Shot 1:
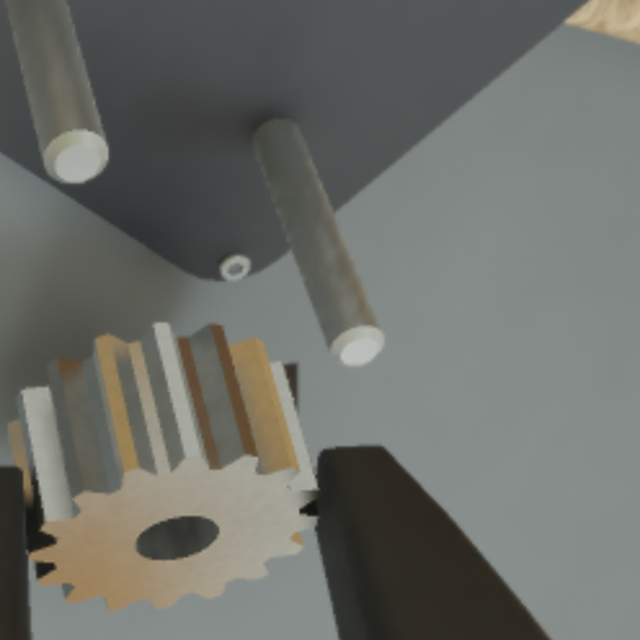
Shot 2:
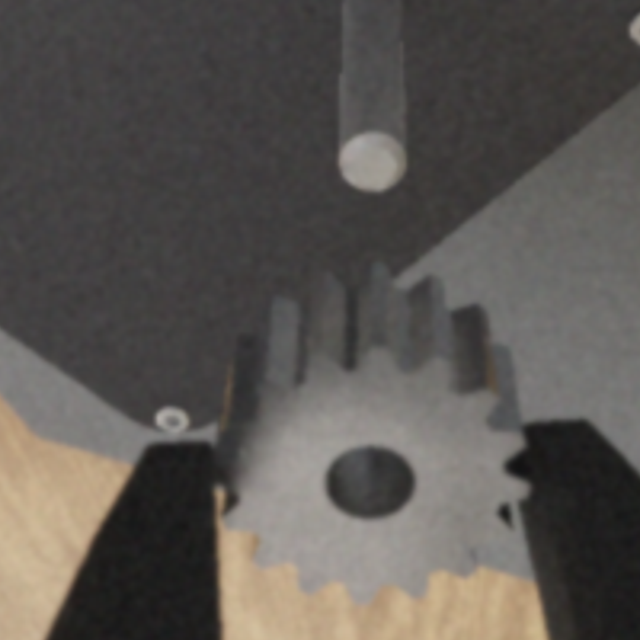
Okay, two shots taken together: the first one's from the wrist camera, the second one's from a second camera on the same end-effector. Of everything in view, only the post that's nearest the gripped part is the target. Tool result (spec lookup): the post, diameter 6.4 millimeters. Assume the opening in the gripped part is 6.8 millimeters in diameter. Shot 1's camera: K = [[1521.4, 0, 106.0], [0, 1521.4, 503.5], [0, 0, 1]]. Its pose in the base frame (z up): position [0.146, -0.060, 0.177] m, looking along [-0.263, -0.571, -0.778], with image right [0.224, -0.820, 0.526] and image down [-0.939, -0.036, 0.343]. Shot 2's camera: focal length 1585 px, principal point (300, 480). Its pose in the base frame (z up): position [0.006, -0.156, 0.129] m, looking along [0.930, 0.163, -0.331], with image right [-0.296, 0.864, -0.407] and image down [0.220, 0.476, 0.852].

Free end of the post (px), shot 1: (77, 163)
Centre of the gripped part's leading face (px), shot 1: (147, 411)
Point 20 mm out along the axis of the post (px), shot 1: (115, 307)
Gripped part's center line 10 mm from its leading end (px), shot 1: (171, 514)
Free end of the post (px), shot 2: (373, 167)
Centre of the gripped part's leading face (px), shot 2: (369, 393)
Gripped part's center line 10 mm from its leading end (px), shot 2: (369, 465)
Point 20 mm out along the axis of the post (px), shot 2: (373, 293)
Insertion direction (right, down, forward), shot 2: [0.03, -0.68, 0.73]
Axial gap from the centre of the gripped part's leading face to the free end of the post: 32.9 mm
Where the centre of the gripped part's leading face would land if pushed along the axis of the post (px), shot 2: (369, 171)
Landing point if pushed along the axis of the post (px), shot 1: (81, 159)
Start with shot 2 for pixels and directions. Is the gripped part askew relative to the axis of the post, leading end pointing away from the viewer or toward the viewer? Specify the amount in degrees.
7 deg away
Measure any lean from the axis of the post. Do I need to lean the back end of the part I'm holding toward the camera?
No.
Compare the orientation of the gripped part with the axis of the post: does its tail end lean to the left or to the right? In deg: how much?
0 deg
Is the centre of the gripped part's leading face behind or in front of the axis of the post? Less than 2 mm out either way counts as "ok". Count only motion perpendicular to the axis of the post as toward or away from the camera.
ok
